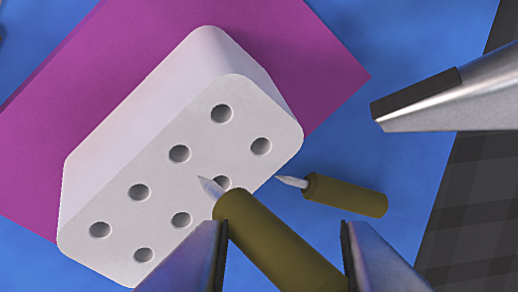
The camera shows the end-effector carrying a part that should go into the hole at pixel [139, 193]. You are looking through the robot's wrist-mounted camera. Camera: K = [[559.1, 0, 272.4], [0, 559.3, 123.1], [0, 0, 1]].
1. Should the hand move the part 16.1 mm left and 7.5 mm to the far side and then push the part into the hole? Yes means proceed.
No. Swing the part's tail end 21 degrees left, pivoting on its tip. Then make that move, and guide it straight in.

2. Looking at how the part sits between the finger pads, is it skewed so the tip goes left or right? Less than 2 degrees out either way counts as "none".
Left

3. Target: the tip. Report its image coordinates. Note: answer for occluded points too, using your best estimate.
(198, 176)

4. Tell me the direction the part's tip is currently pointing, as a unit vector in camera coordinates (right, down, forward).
[-0.59, -0.40, 0.70]

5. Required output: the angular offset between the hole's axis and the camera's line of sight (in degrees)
36 degrees

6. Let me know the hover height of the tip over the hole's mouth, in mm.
8.1 mm

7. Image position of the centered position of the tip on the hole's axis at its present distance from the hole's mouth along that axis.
(141, 211)

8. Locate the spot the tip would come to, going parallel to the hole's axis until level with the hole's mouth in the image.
(194, 159)
